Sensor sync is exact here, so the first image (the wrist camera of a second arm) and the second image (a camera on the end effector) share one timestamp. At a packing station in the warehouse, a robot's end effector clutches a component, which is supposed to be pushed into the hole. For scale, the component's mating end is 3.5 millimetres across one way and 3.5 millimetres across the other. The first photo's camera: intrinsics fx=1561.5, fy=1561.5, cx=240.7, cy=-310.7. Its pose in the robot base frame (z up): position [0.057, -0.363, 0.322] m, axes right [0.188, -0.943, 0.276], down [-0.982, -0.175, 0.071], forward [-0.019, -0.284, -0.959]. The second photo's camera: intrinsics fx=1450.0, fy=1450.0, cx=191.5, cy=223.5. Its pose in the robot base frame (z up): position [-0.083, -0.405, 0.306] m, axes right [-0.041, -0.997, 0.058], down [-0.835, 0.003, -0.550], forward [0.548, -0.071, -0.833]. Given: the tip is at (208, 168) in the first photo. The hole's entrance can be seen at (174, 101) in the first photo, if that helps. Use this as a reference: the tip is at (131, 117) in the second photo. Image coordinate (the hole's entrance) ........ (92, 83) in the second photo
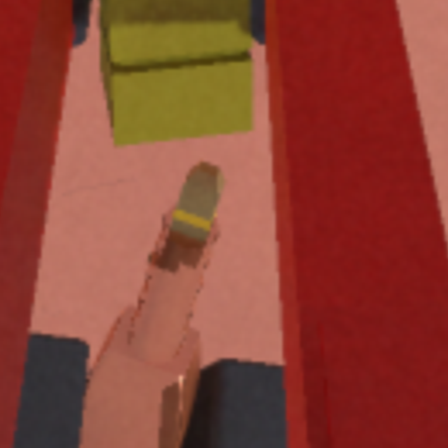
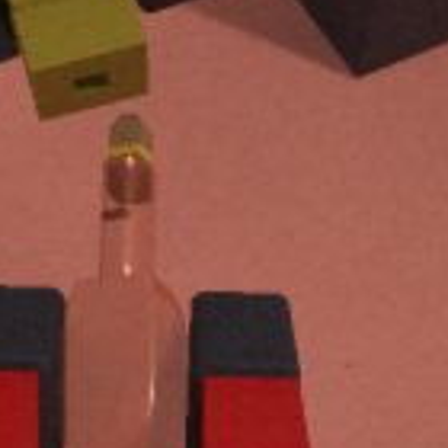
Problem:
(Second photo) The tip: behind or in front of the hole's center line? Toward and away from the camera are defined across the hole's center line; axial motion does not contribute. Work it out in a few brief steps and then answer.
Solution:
The second photo: tip at (131, 117), hole at (92, 83)
The first photo: tip at (208, 168), hole at (174, 101)
Let g be the gap along the axis, d the offset away from the second photo's camera, and s the offset to the right in the second photo
s ≈ 2.9 mm
In the second photo it looks 4.6 mm out along the axis: 0.9 g + 0.43 d = 4.6
In the first photo it looks 6.1 mm out along the axis: 0.85 g - 0.52 d - 0.02 s = 6.1
Solving: g = 6.0 mm, d = -2.0 mm
Answer: in front

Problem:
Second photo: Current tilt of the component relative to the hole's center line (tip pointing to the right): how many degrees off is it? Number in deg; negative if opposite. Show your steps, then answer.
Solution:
Tip at (131, 117)
30 mm back along its center line: (123, 397)
If it were straight, that would be at (215, 386)
The difference has a component of 90.2 px to the left
At about 10.28 px/mm, that's 90.2 / 10.28 = 8.8 mm
Its rear end leans asin(8.8 / 30) = 17° that way, so its tip points to the right
Answer: 17

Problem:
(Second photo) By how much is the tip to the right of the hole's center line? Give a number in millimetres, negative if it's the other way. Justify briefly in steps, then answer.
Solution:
Tip at (131, 117), hole at (92, 83)
Gap along the axis ≈ 6.0 mm
Pushed straight in, it lands at (116, 67)
Its miss has a component of 27.5 px to the right
Scale that way ≈ 9.4 px/mm
Offset = 27.5 / 9.4 = 2.9 mm
Answer: 2.9

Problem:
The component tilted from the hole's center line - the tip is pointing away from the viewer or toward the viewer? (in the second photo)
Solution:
away

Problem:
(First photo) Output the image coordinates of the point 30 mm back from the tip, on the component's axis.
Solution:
(124, 439)

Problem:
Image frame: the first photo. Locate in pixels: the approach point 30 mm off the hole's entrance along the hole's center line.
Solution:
(181, 370)

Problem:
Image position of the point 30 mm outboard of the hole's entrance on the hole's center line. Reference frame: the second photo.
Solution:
(170, 343)

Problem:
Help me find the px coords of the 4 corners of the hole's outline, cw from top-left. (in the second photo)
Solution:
(73, 79), (108, 70), (110, 86), (75, 95)

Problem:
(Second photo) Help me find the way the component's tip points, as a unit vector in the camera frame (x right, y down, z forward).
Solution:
[0.01, -0.93, 0.36]

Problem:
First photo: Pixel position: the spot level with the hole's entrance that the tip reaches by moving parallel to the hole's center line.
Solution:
(207, 111)
